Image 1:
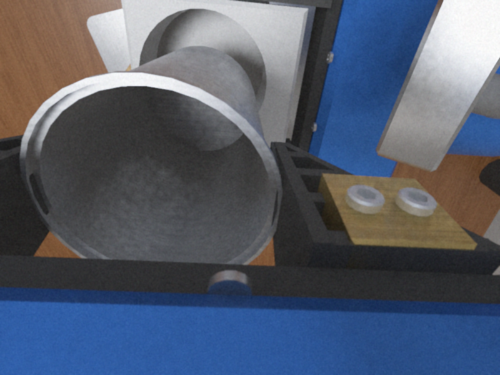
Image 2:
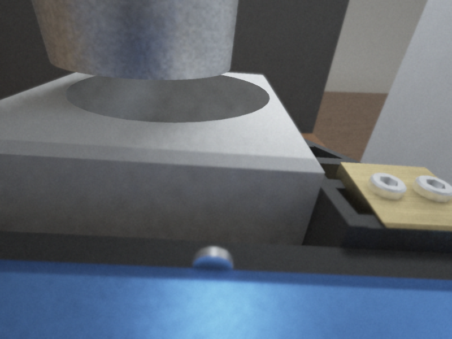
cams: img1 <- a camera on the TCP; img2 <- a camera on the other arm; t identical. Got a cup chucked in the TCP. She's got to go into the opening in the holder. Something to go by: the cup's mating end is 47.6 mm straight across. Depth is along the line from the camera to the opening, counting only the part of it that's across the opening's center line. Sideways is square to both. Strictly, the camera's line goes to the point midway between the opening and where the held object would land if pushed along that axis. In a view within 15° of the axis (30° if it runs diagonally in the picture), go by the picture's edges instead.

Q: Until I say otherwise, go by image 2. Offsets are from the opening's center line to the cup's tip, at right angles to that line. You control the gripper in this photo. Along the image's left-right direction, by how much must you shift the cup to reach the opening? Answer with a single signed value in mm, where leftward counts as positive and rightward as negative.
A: -7.3 mm

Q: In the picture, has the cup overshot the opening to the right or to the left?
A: It has overshot to the left.
